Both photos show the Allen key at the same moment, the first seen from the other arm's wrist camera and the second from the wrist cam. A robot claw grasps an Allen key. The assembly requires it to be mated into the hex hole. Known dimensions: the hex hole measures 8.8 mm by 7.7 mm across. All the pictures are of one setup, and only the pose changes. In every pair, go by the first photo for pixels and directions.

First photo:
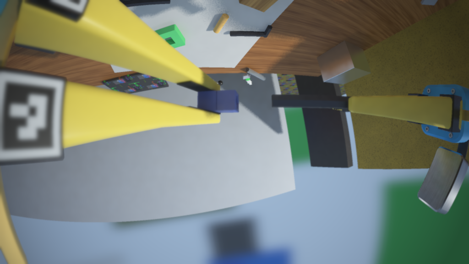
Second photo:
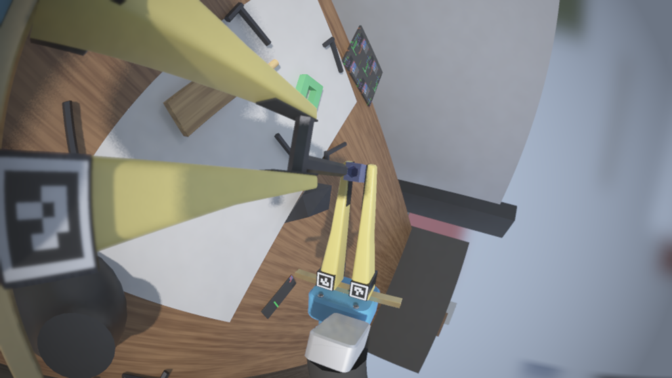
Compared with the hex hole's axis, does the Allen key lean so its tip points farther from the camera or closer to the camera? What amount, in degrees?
0 degrees
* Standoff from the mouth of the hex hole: 21.2 mm

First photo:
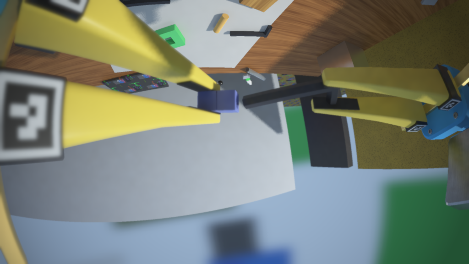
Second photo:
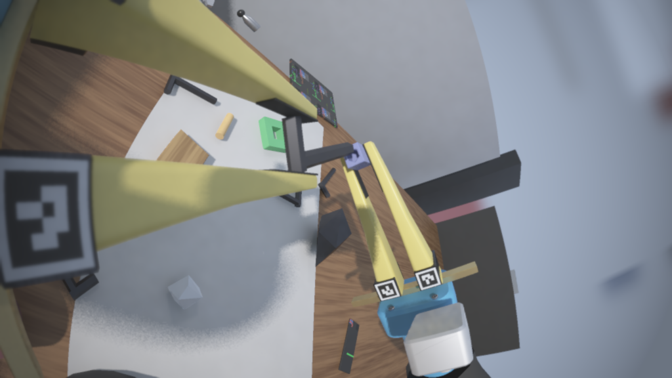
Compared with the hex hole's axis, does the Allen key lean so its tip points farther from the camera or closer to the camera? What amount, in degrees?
Farther, 9 degrees
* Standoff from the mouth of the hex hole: 3.8 mm

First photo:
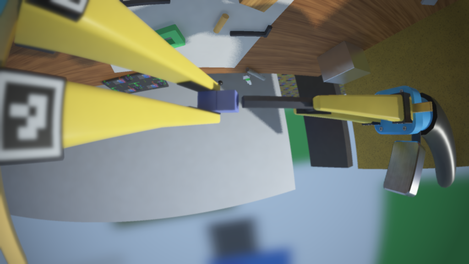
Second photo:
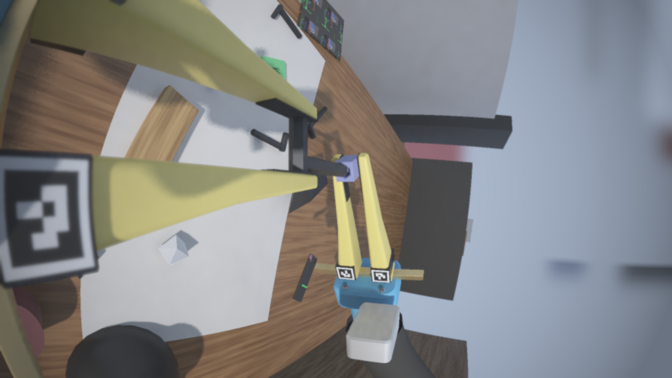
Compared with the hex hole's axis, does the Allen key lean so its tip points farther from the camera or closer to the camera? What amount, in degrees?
Closer, 18 degrees
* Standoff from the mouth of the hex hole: 2.9 mm

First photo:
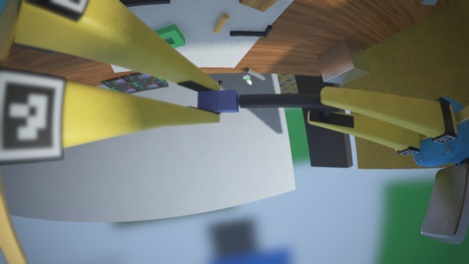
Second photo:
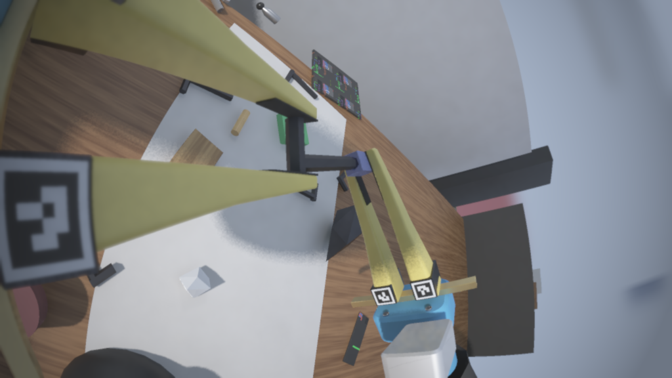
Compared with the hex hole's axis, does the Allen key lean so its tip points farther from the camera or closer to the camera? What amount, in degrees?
Farther, 2 degrees
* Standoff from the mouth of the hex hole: 1.5 mm

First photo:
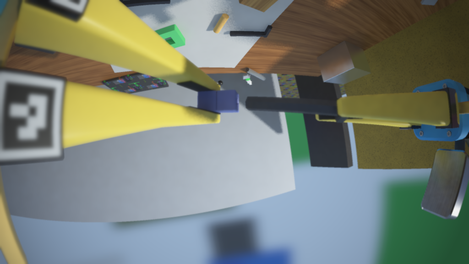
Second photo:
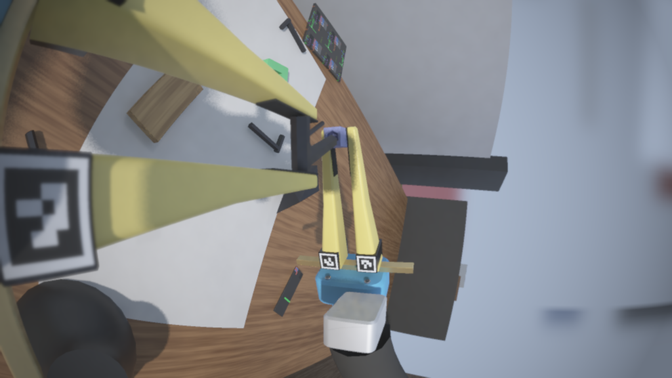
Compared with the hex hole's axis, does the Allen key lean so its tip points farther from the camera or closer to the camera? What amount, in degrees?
Farther, 13 degrees
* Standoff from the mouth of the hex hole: 6.5 mm

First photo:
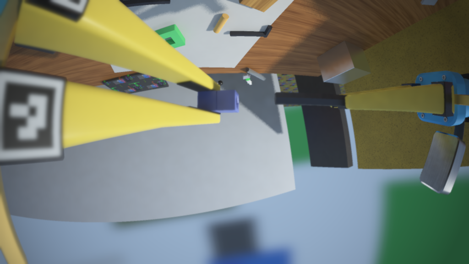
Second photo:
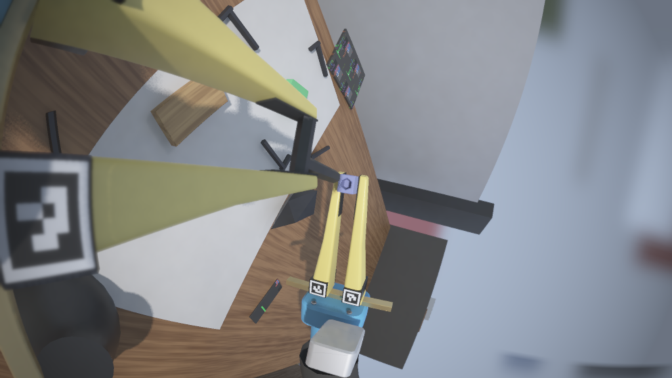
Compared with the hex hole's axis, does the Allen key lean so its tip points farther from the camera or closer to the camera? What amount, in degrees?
Closer, 5 degrees
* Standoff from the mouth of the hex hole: 23.5 mm
